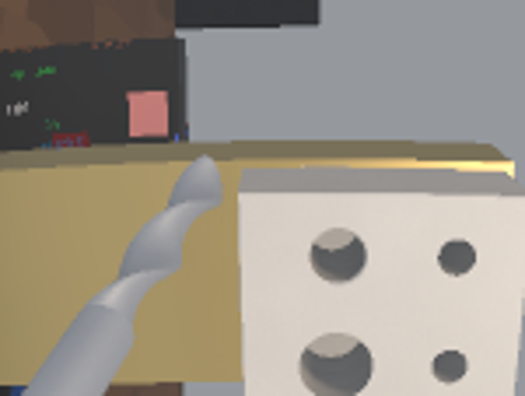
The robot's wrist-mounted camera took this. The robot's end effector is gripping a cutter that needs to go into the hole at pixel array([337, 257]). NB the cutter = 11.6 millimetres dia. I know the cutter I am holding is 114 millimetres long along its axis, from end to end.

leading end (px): x=210, y=176
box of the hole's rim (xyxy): [310, 230, 365, 282]
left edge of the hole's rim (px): x=309, y=256
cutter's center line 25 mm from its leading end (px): x=174, y=227
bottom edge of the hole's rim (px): x=337, y=283
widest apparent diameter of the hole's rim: 56 px
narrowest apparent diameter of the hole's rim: 53 px
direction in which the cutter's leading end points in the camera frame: [0.23, -0.65, 0.72]
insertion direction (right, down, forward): [0.00, -0.48, 0.88]
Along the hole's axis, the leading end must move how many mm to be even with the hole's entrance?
Unclear at this size: roughly 0 to 7 mm. A closer look would settle it.
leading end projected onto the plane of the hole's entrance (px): x=211, y=173
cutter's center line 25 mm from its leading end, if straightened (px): x=200, y=202
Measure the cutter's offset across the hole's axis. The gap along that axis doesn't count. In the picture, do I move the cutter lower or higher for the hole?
Move it lower in the picture.
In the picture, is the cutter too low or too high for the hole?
It's too high in the picture.
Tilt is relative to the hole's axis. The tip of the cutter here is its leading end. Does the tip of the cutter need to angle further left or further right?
Further left
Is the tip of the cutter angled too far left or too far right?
Too far right
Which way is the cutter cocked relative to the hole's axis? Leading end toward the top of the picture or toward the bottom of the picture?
up
